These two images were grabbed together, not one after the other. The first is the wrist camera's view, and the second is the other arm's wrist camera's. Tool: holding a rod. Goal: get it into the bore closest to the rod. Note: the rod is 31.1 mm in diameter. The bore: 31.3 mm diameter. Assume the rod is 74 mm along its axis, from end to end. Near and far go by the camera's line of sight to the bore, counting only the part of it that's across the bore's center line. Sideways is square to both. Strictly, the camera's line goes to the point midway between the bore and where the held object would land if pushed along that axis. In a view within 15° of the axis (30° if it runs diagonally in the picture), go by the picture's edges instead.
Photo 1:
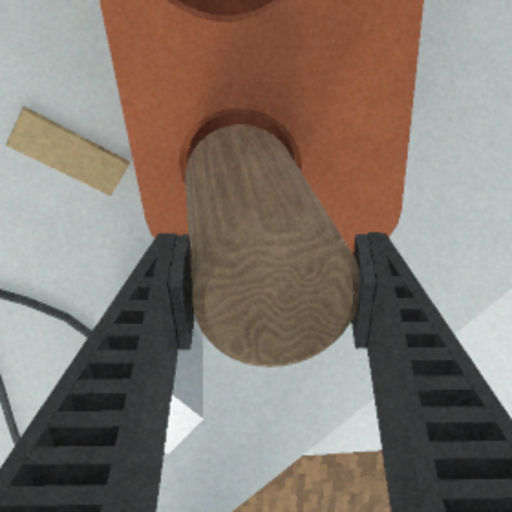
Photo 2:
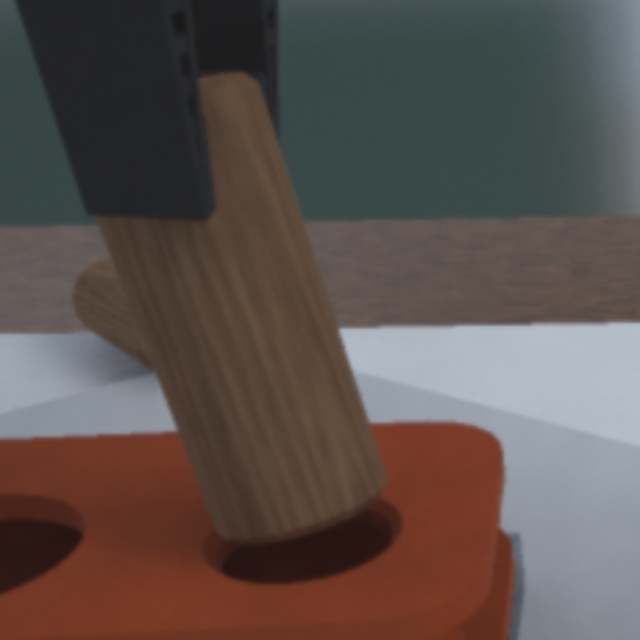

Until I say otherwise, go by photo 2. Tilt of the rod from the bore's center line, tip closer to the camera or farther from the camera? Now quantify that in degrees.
closer, 11 deg
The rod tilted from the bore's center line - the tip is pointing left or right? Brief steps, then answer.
Tip at [306, 512]
50 mm back along its center line: [209, 239]
If it were straight, that would be at [255, 242]
The difference has a component of 45.5 px left
At about 6.4 px/mm, that's 45.5 / 6.4 = 7.1 mm
Its tail end leans asin(7.1 / 50) = 8° that way, so its tip points right
Answer: right
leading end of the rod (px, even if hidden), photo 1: [240, 178]
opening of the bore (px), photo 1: [240, 166]
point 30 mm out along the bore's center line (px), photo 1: [236, 223]
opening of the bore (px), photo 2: [304, 533]
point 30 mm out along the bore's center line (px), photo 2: [275, 381]
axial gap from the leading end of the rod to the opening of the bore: 4.4 mm
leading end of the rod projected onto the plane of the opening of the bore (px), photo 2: [310, 533]
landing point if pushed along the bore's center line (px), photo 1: [240, 170]
